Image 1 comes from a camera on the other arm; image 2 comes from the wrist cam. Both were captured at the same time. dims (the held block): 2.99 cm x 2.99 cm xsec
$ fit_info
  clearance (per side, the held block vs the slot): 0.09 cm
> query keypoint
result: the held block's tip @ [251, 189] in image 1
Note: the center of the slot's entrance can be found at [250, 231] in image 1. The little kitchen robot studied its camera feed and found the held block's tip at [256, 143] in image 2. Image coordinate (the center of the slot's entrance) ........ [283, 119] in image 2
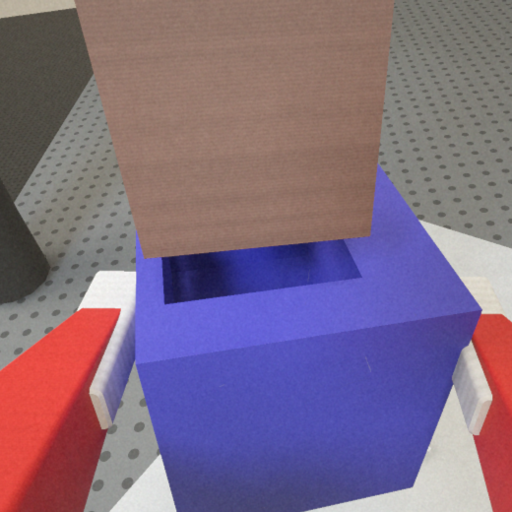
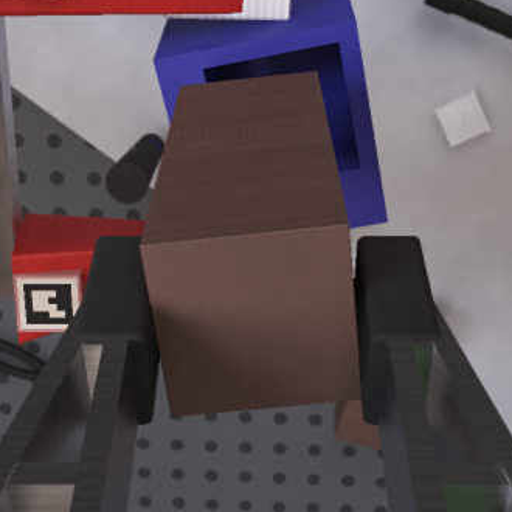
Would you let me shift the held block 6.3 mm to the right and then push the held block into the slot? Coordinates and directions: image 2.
No. Tilt the held block's back end 3 degrees away from the viewer, pivoting on its leading end. Roll it 5 degrees anticlockwise, as seen from its back end. Then make that move, and slide it straight in.
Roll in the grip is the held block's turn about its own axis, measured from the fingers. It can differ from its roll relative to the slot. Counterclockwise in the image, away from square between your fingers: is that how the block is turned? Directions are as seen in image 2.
Yes
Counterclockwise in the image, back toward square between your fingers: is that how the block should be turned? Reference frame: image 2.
No
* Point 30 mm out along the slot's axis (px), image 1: [244, 60]
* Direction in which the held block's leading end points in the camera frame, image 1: [0.02, 0.76, 0.65]
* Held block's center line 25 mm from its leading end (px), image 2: [256, 185]
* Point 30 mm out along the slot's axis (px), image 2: [285, 171]
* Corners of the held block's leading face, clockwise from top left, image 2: [180, 85], [317, 70], [328, 197], [199, 210]
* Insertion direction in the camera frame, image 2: [0.01, -0.48, 0.88]
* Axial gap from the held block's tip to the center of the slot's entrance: 12.8 mm
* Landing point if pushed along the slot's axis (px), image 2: [256, 122]
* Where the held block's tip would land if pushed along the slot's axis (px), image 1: [252, 253]
